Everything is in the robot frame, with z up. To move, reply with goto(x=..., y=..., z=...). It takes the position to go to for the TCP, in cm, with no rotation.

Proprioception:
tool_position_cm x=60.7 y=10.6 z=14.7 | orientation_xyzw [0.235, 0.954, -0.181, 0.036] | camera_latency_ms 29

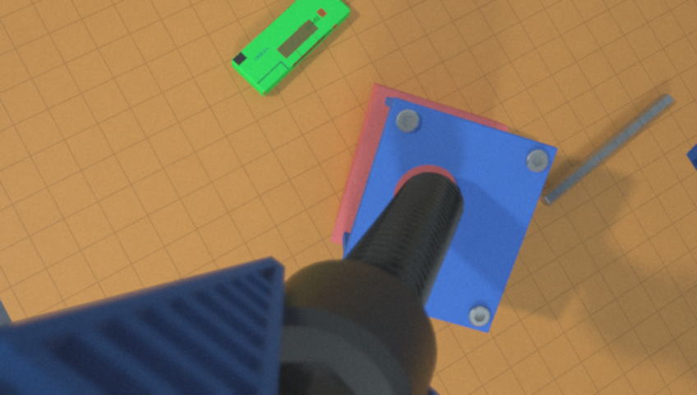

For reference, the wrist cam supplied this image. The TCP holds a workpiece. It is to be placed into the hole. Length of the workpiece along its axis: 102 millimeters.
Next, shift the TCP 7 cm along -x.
goto(x=53.7, y=10.6, z=14.7)
